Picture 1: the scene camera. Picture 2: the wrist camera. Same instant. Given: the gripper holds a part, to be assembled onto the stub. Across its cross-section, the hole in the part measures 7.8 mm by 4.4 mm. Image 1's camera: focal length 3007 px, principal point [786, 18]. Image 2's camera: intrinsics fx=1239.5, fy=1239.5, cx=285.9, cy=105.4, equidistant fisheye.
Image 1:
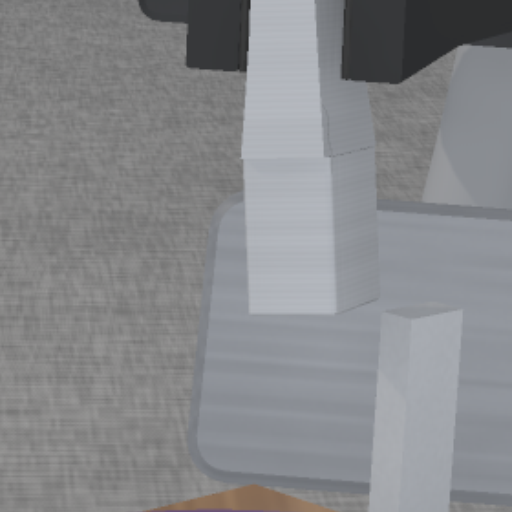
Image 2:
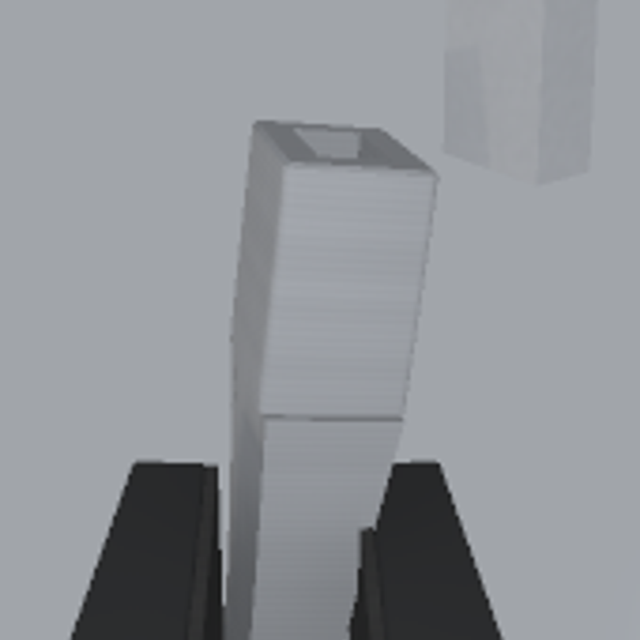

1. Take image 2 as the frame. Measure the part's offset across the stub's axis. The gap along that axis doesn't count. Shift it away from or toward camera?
Toward
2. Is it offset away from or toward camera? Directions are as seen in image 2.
Away
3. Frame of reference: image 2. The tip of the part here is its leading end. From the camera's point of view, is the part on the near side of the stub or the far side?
The far side.
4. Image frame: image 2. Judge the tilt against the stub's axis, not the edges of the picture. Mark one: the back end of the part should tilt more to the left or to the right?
right
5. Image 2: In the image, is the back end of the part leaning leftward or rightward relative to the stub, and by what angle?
Leftward, 6°
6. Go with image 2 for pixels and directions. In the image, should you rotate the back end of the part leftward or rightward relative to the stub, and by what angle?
Rightward, 6°
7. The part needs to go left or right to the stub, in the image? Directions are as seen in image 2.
Right
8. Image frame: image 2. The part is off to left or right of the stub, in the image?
Left
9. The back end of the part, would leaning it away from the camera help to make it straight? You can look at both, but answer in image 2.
Yes
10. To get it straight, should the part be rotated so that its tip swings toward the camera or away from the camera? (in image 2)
Toward the camera
